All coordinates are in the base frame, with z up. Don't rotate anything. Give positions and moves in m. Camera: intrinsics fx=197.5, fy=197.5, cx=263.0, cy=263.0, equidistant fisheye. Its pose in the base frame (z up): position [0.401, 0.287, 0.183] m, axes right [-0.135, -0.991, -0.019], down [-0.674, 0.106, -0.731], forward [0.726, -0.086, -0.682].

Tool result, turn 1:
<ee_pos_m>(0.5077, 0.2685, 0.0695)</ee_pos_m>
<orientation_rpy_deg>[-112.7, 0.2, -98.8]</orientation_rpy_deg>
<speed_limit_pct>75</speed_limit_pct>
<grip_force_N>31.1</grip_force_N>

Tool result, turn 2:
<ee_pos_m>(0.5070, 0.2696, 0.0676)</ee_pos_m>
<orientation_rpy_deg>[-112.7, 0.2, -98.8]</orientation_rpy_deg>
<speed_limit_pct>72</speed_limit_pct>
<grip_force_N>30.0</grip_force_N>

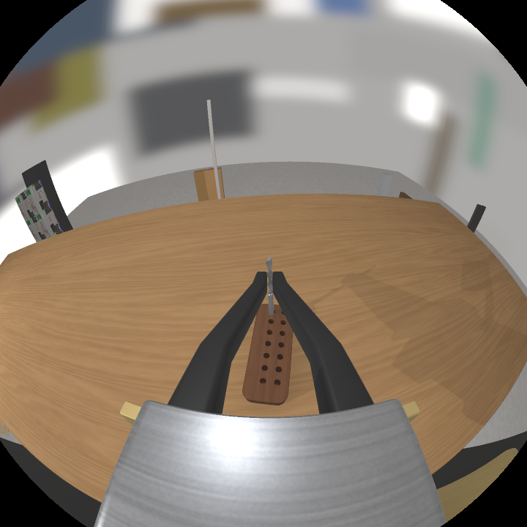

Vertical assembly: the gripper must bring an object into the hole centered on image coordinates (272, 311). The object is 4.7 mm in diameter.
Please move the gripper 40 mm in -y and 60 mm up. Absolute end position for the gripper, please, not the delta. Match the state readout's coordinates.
(0.5070, 0.2296, 0.1276)
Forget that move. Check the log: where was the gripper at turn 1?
(0.5077, 0.2685, 0.0695)
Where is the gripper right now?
(0.5070, 0.2696, 0.0676)
